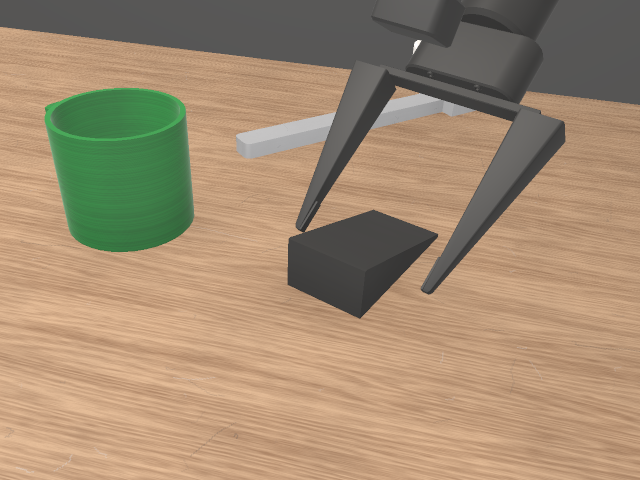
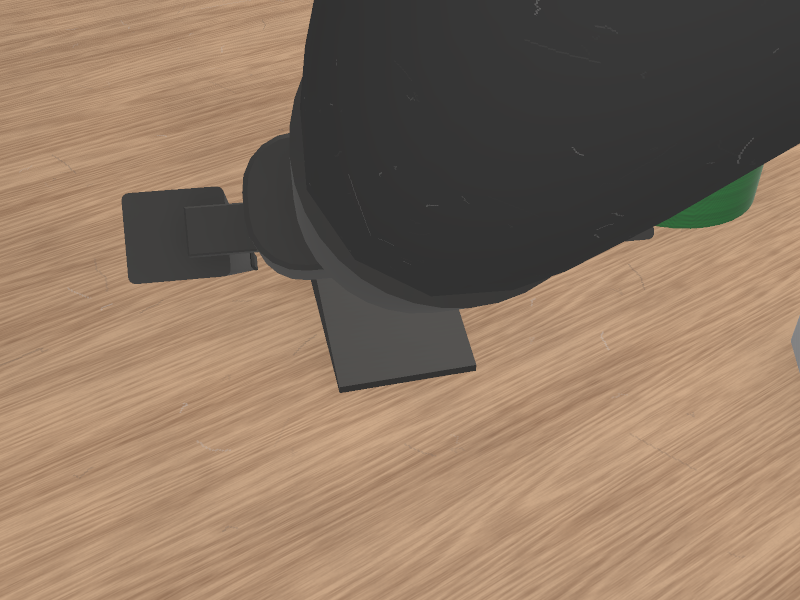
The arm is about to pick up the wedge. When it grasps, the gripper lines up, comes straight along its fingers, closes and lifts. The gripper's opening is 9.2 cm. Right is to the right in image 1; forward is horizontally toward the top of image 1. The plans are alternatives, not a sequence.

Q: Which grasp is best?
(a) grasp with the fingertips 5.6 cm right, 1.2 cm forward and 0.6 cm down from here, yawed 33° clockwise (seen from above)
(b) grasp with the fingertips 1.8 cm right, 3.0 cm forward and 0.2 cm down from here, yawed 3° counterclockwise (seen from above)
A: (b)
